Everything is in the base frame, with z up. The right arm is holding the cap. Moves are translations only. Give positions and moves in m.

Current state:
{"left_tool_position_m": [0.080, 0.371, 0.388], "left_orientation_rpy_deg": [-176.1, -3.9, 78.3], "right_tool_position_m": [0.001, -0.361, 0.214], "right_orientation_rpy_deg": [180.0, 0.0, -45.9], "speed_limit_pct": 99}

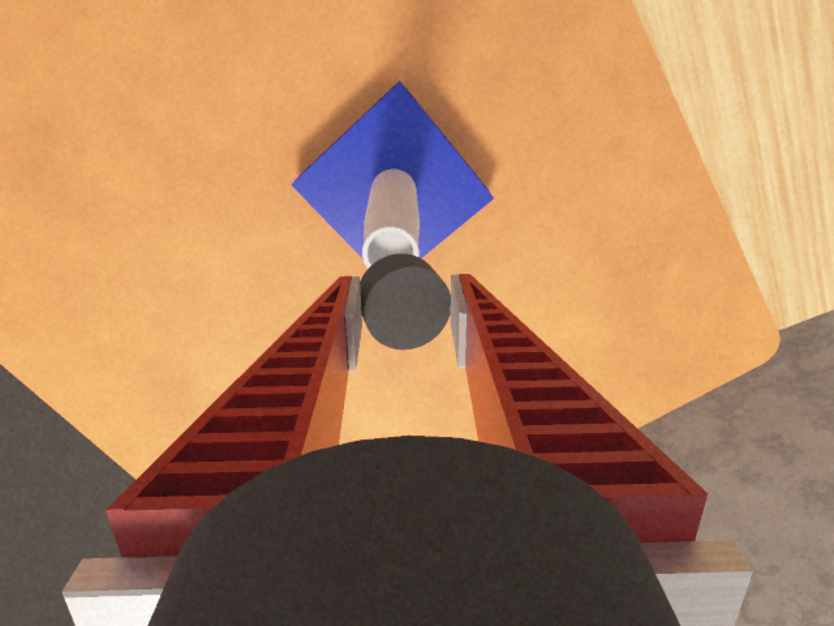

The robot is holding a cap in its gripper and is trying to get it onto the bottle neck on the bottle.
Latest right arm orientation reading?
[180.0, 0.0, -45.9]
